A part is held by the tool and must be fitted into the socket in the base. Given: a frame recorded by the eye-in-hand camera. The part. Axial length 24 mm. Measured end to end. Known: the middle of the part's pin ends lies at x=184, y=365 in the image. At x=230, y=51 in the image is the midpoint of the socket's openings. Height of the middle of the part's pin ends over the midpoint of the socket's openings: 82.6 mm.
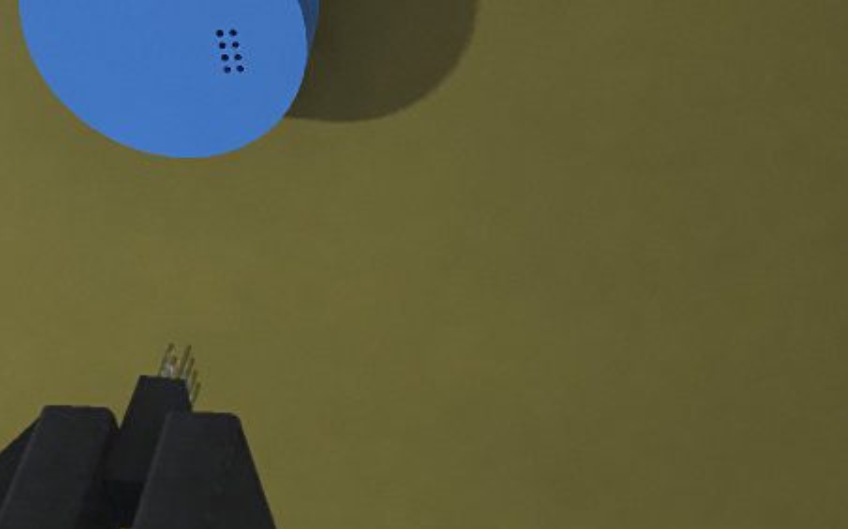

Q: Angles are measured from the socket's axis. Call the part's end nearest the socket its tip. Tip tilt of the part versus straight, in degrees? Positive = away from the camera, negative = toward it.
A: -3°

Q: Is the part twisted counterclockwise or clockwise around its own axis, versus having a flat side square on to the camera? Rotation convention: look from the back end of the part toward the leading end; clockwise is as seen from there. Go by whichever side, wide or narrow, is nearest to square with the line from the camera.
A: Counterclockwise

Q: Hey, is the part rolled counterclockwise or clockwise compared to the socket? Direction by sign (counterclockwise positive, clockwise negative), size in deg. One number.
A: -3

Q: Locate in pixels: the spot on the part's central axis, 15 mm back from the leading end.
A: x=153, y=450

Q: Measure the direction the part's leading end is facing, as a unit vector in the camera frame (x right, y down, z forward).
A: [0.17, -0.72, 0.67]

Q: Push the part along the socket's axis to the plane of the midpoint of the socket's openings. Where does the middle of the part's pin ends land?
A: x=277, y=56
